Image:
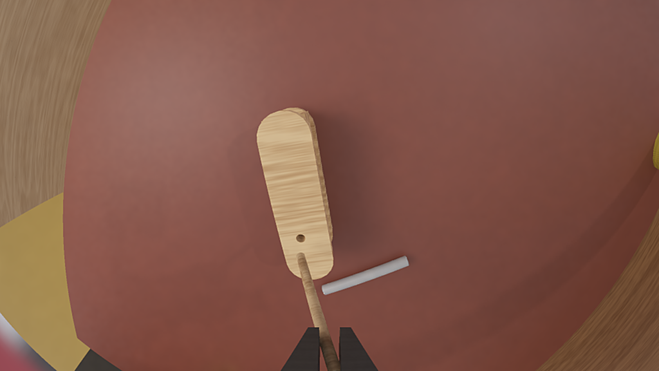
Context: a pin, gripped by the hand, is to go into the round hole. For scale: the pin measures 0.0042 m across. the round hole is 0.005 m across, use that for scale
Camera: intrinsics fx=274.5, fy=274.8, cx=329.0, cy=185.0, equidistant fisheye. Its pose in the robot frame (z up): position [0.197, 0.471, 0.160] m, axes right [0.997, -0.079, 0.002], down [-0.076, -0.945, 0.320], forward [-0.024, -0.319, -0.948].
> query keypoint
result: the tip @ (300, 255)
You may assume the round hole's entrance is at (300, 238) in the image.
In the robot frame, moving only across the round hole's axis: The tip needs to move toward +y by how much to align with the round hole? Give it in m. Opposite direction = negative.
0.0030
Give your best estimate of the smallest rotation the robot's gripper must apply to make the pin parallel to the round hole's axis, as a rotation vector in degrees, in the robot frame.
[-1, -14, 0]
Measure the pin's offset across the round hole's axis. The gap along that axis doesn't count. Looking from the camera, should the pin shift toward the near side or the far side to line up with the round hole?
Near side
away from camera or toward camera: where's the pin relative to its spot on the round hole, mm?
away from camera, 2.7 mm
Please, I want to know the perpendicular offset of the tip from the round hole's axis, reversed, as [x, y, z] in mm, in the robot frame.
[-0.6, 3.0, 0.0]
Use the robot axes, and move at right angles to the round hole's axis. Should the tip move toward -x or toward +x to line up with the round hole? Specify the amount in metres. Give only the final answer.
0.0006 m -x
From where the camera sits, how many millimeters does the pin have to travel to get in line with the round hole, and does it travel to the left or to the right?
1.4 mm, to the left
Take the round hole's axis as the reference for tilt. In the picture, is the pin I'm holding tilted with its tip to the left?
Yes
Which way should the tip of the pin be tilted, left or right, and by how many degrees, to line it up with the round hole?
Right, 13 degrees
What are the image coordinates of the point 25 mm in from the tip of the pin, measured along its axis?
(309, 288)
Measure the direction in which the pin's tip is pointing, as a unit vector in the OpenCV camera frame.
[-0.24, -0.32, 0.92]
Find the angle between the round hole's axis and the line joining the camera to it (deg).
30
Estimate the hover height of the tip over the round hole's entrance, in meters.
0.0120
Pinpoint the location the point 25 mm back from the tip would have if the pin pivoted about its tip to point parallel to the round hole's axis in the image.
(295, 288)
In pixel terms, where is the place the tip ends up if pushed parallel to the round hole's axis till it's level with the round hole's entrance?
(302, 243)
